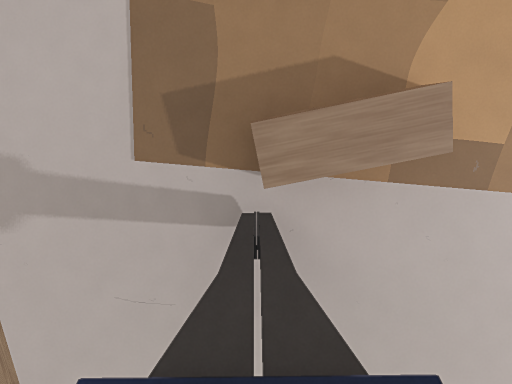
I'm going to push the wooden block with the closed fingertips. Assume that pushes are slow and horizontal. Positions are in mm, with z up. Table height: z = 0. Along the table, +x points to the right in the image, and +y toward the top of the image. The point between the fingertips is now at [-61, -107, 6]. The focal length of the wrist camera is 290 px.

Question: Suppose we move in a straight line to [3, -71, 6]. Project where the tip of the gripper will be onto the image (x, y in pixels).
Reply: [407, 142]

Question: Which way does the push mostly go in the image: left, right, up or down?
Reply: right

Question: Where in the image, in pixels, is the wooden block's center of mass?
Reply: [345, 135]

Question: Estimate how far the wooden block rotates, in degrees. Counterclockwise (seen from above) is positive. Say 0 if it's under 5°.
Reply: 10

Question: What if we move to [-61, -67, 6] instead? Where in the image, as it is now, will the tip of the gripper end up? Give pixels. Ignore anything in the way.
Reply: [256, 135]

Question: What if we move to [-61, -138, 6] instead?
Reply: [256, 282]

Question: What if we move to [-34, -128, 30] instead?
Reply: [325, 295]

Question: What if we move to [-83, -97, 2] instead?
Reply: [208, 199]
